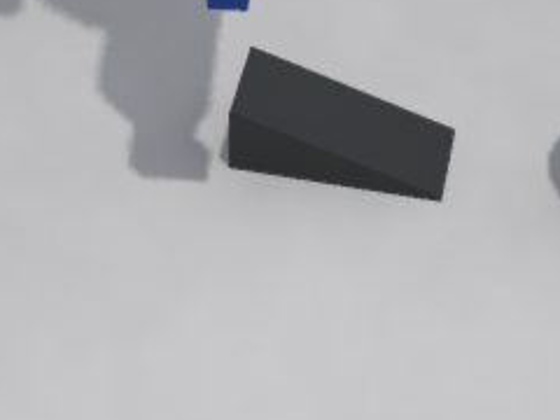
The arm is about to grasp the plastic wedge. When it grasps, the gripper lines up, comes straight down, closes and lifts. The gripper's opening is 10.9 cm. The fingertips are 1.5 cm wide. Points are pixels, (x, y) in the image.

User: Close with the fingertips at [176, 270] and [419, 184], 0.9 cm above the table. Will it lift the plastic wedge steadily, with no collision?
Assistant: No
